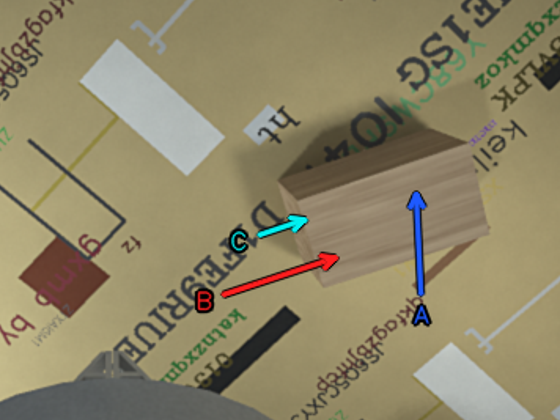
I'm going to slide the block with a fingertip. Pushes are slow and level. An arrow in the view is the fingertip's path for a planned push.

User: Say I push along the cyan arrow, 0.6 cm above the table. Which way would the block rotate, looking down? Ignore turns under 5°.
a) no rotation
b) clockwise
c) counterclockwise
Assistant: a
